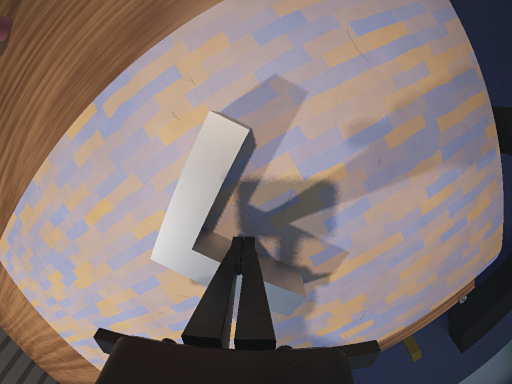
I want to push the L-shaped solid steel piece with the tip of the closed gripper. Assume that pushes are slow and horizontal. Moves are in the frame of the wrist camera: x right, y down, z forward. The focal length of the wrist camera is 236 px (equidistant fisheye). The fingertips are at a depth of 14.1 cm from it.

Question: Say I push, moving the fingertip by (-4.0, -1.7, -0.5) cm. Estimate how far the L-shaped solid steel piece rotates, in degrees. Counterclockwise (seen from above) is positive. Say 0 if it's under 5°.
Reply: 0

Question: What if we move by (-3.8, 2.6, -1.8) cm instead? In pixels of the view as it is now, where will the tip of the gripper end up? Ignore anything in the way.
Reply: (177, 289)

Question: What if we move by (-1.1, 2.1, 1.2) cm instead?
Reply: (229, 268)

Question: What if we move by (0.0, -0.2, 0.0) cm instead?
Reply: (243, 239)
